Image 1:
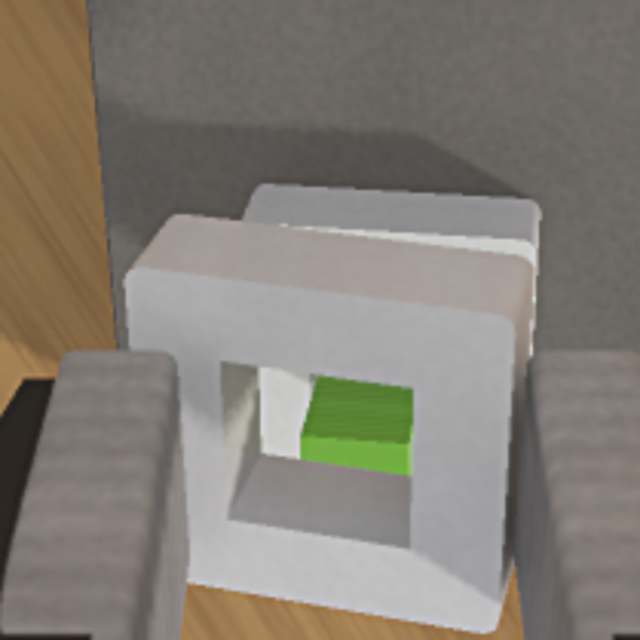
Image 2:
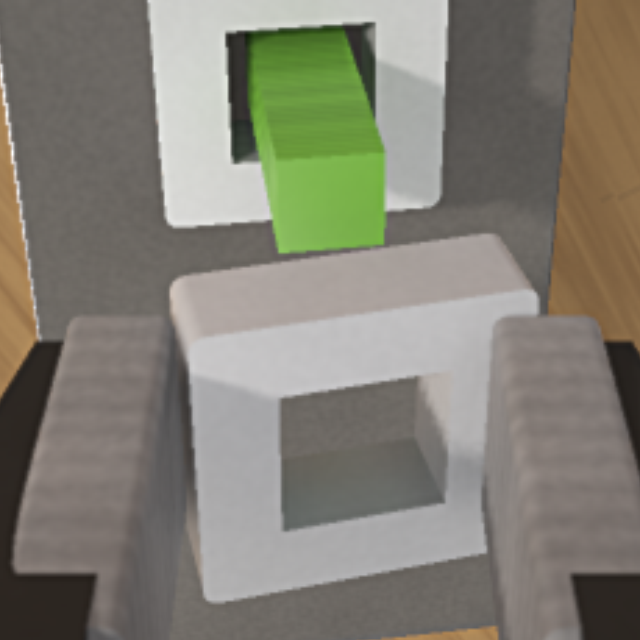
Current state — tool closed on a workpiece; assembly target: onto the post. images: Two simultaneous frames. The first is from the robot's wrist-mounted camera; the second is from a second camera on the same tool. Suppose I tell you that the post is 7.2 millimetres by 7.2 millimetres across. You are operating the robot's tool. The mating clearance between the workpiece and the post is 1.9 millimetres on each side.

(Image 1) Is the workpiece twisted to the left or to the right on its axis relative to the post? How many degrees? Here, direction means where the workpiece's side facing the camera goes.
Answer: Right, 0.5°
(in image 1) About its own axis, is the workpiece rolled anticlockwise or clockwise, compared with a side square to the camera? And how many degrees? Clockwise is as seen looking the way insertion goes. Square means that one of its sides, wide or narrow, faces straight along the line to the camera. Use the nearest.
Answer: Anticlockwise, 20.8°
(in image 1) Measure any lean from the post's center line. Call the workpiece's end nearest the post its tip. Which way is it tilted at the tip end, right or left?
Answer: right
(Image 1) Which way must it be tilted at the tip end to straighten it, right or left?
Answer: left
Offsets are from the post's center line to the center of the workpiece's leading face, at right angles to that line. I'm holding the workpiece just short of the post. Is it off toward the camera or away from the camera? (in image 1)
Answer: It's off toward the camera.
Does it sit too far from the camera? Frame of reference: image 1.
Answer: No.
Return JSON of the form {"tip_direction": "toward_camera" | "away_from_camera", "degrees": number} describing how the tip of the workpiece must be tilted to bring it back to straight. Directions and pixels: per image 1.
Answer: {"tip_direction": "away_from_camera", "degrees": 1.6}
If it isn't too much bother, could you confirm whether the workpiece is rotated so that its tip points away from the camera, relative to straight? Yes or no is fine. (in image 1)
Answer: No
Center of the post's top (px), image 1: [354, 484]
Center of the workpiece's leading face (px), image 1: [347, 391]
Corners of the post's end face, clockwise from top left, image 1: [299, 435], [409, 444], [407, 532], [302, 523]
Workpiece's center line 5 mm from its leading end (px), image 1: [325, 438]
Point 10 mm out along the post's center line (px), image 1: [331, 581]
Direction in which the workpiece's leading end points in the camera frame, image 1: [0.25, -0.48, 0.84]
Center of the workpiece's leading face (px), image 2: [338, 386]
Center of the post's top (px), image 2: [331, 203]
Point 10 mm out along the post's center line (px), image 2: [354, 290]
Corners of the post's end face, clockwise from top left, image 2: [275, 160], [385, 152], [384, 244], [278, 253]
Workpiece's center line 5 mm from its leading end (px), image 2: [357, 434]
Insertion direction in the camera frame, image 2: [-0.14, -0.55, 0.83]
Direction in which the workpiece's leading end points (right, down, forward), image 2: [-0.25, -0.53, 0.81]
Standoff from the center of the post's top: 6 mm
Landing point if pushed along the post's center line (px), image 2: [327, 337]
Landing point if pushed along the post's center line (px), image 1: [359, 343]
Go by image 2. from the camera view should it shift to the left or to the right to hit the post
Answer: to the right
